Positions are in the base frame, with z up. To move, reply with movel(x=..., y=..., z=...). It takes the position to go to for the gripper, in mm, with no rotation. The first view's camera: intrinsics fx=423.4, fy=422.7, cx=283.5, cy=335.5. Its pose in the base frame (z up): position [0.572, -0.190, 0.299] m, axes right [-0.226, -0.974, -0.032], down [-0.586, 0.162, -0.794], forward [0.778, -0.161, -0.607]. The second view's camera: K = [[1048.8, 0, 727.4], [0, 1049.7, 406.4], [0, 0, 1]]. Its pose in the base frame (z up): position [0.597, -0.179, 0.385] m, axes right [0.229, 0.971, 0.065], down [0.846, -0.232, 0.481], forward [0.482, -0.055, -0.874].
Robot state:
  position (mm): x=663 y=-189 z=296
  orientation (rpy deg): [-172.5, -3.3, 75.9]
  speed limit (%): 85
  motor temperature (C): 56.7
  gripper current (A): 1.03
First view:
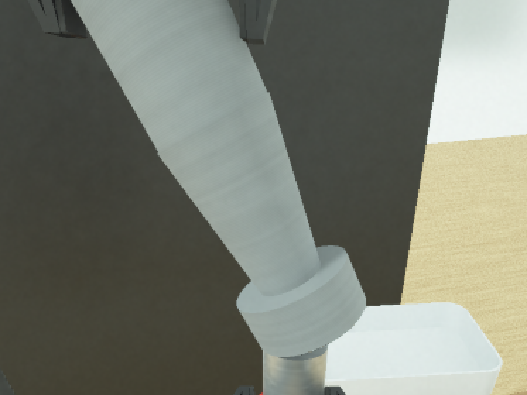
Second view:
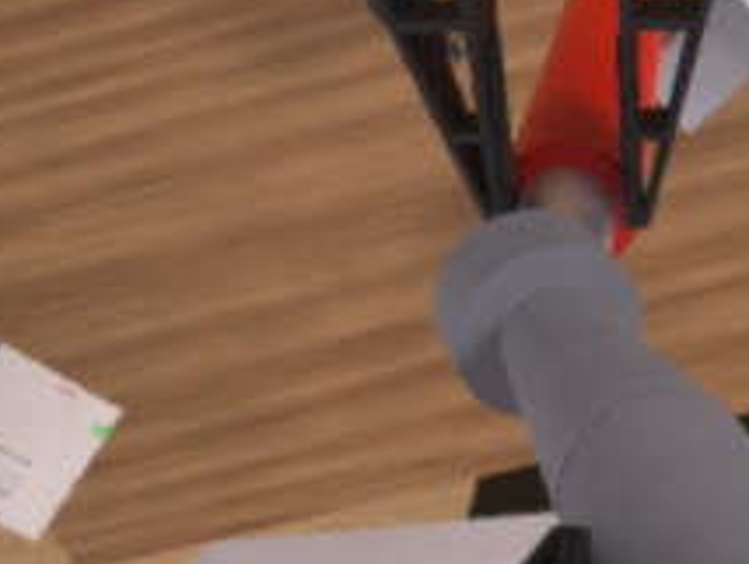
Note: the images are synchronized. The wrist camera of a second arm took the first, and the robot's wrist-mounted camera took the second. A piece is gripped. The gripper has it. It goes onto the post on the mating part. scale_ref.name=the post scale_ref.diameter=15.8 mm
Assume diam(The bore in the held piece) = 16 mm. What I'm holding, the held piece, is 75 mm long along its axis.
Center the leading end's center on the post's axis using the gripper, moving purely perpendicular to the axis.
movel(x=664, y=-185, z=296)

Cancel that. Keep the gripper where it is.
movel(x=663, y=-189, z=296)

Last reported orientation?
[-172.5, -3.3, 75.9]
